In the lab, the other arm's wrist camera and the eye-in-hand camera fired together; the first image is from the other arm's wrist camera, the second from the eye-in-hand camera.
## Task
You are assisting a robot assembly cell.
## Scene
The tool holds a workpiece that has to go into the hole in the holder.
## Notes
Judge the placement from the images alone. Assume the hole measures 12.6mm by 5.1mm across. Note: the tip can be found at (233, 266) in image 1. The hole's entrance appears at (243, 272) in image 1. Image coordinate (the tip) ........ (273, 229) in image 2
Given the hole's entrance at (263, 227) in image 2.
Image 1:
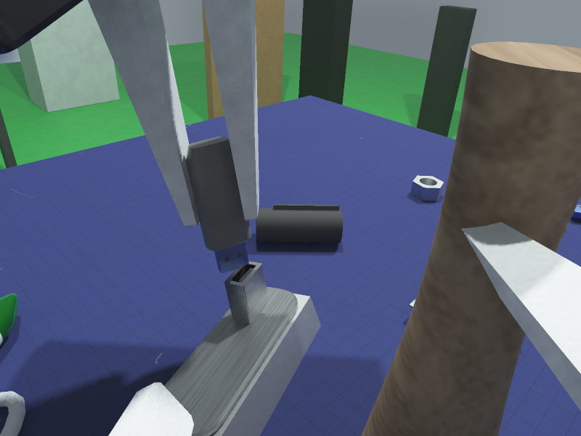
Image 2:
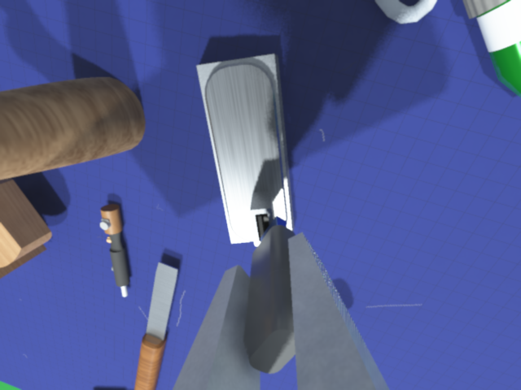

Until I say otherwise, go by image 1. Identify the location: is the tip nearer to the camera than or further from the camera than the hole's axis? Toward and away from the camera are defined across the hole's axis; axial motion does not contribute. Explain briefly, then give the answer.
Image 1: tip at (233, 266), hole at (243, 272)
Image 2: tip at (273, 229), hole at (263, 227)
Let g be the gap along the axis, d the offset away from image 1's camera, and s the offset to the right in image 1
s ≈ -3.3 mm
In image 1 it looks 3.2 mm out along the axis: 0.85 g + 0.53 d + 0.01 s = 3.2
In image 2 it looks 3.9 mm across the axis (right is positive): 0.72 d - 0.69 s = 3.9
Solving: g = 2.4 mm, d = 2.3 mm
Answer: Further

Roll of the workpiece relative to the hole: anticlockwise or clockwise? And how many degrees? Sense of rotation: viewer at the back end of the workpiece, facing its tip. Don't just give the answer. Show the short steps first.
Across its tip, its midline runs from (220, 271) to (247, 261)
Matched to the hole, that would run from (226, 274) to (241, 259)
So it's rolled about 39° clockwise
Answer: 39 deg clockwise

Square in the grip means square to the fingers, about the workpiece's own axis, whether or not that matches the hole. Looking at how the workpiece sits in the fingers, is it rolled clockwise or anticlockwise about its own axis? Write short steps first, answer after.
Across its tip, its midline runs from (220, 271) to (247, 261)
Square in the fingers, that would run from (219, 268) to (248, 265)
So it's rolled about 27° anticlockwise
Answer: Anticlockwise
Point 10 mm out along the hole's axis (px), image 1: (239, 251)
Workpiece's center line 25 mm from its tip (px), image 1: (222, 211)
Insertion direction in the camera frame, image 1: [0.12, 0.89, 0.44]
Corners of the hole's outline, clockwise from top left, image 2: (254, 214), (267, 213), (271, 240), (258, 241)
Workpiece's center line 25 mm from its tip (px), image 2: (274, 270)
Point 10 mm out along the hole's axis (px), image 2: (262, 241)
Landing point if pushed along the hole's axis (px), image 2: (273, 226)
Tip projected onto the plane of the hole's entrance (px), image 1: (234, 271)
